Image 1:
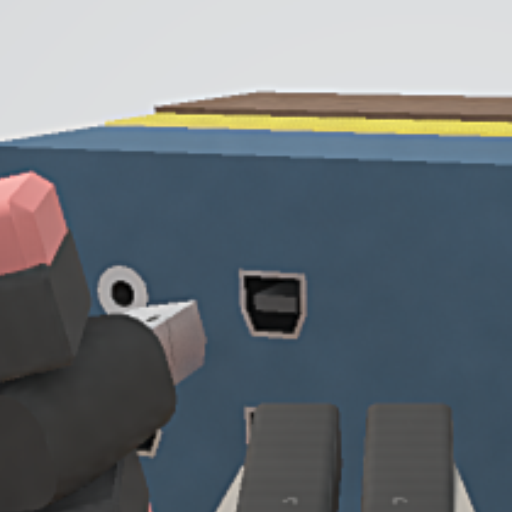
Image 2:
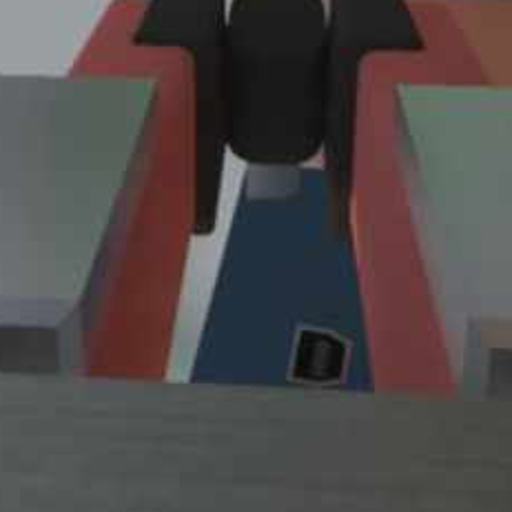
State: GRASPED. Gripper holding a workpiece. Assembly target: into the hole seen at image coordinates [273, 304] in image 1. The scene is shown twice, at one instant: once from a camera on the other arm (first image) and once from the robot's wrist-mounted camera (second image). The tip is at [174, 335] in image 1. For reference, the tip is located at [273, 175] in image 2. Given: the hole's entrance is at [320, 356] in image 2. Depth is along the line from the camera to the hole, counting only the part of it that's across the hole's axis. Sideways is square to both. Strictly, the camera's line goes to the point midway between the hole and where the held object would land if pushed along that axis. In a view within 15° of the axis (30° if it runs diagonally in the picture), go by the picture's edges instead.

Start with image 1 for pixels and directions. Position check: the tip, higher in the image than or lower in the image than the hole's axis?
Higher
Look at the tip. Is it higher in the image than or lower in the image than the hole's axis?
Higher
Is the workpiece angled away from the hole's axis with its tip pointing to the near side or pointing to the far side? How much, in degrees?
Near side, 3°
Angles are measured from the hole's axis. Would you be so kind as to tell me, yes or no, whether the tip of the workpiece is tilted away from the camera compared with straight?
No
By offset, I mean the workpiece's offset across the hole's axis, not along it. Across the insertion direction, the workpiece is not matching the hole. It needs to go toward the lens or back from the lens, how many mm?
Back from the lens, 9 mm.
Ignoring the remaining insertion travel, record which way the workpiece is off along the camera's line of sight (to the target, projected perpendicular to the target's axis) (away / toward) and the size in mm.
Toward, 9 mm
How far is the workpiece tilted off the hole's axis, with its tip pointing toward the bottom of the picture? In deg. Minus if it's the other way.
-5
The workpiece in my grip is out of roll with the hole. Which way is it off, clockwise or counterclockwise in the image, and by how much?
Counterclockwise, by 10°.
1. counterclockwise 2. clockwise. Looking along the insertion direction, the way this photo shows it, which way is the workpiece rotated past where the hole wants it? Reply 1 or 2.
1
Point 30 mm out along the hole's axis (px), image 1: [167, 356]
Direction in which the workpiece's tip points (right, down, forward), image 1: [0.33, -0.36, 0.87]
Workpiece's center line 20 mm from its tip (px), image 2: [275, 88]
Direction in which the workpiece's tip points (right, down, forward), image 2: [0.05, 0.66, 0.75]
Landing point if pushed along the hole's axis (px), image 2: [294, 311]
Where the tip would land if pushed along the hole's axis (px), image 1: [319, 267]
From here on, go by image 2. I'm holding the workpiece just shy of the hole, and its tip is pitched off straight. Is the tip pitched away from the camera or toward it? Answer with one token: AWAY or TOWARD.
AWAY
